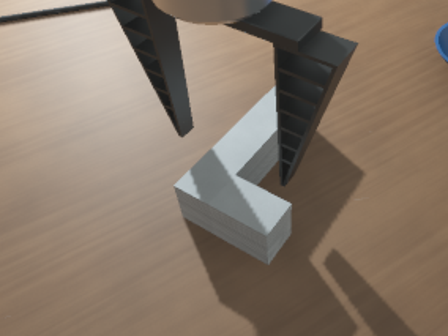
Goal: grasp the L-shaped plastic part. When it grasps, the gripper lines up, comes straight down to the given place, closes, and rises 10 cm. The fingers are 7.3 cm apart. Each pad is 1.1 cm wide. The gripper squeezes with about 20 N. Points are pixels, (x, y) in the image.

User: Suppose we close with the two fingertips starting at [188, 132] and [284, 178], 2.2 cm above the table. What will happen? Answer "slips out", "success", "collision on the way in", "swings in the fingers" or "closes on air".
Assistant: success
